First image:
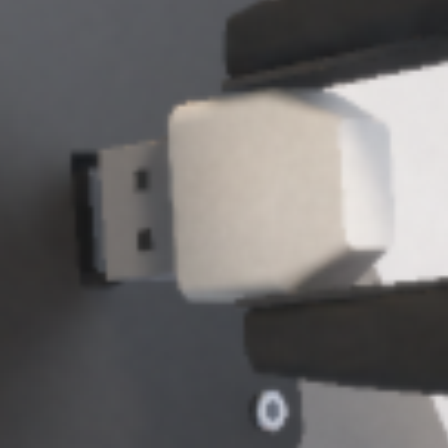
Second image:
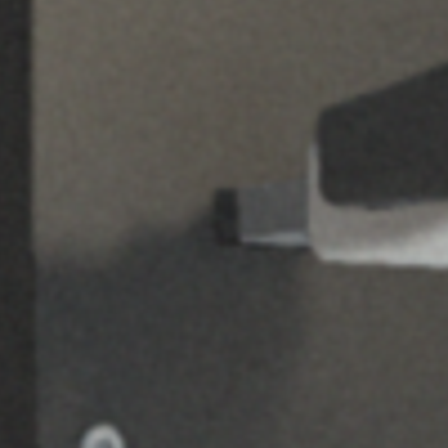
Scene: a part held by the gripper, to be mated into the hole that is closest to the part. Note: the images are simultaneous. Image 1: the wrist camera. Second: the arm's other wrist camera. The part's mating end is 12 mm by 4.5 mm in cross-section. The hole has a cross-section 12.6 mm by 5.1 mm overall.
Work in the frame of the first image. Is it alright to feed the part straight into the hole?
Yes. It's lined up and straight, so slide it straight in.
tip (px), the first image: (120, 216)
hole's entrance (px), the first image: (96, 219)
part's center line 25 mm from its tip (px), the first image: (322, 189)
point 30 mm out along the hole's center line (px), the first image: (338, 181)
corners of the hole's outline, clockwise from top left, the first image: (70, 150), (113, 151), (122, 286), (80, 287)
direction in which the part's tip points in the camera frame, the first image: [-0.73, 0.04, 0.68]
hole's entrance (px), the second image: (269, 220)
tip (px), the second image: (290, 218)
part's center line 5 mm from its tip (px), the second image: (327, 213)
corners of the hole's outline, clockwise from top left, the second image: (213, 187), (321, 195), (322, 251), (214, 245)
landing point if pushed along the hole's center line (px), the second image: (268, 222)
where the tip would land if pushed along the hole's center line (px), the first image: (98, 219)
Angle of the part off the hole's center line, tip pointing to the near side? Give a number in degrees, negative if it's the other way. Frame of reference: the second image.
-1
